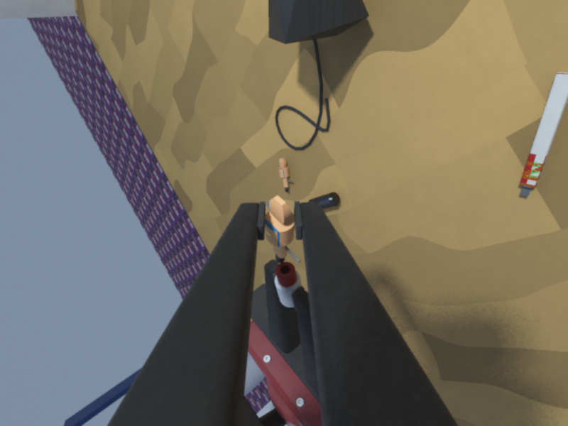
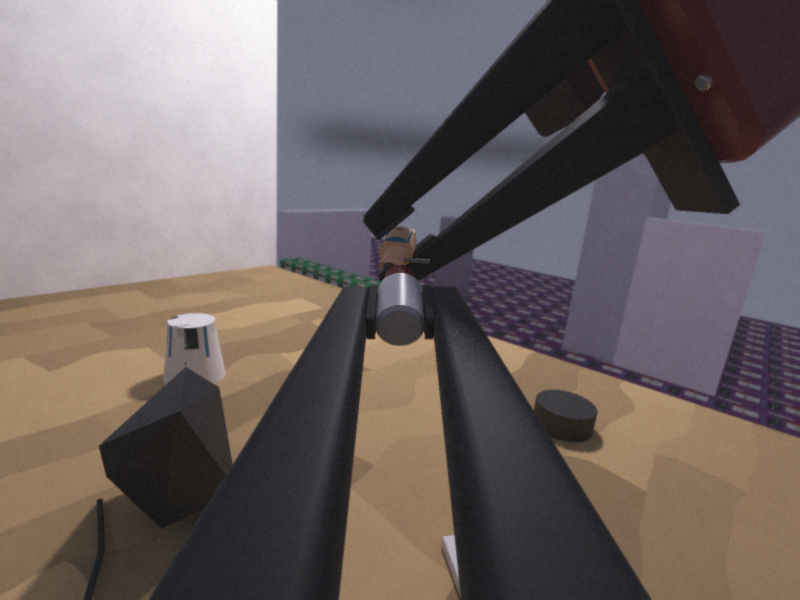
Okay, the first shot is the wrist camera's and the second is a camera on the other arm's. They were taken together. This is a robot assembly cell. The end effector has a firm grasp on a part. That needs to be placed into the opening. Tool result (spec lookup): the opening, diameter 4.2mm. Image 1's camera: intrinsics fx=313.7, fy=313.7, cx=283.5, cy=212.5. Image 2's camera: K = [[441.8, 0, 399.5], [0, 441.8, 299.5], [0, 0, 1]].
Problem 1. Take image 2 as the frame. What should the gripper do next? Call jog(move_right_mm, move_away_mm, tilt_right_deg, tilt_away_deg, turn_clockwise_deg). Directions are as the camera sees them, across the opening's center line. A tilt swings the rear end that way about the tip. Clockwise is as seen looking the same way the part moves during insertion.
jog(4.1, -1.3, -9, -2, 0)
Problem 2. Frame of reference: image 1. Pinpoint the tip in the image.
(280, 259)
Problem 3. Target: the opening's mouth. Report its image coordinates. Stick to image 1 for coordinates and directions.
(285, 269)
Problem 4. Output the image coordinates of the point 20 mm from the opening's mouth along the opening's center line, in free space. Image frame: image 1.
(278, 240)
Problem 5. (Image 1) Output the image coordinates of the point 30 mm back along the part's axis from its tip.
(279, 216)
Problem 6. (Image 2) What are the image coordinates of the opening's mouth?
(399, 277)
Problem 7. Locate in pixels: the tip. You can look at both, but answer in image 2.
(385, 277)
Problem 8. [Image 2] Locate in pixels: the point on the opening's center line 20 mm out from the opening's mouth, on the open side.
(399, 247)
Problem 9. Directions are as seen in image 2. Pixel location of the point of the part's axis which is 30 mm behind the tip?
(401, 239)
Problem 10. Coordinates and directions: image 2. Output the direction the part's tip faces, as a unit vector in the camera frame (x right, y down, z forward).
[-0.16, 0.47, -0.87]
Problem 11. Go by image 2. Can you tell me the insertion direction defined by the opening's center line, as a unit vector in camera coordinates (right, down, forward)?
[0.00, 0.51, -0.86]
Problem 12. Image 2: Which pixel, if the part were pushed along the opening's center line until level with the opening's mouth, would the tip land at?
(384, 281)
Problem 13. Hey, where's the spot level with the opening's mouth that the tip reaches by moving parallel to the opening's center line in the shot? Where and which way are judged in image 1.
(281, 262)
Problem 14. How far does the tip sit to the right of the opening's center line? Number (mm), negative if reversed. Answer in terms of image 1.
-1
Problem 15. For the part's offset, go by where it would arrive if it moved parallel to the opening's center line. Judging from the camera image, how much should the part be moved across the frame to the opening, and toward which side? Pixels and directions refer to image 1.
1 mm toward the right
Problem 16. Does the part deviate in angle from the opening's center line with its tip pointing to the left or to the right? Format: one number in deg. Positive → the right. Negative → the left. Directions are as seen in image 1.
-6
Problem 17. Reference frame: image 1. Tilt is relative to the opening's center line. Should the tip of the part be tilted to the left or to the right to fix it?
The tip should be tilted to the right.
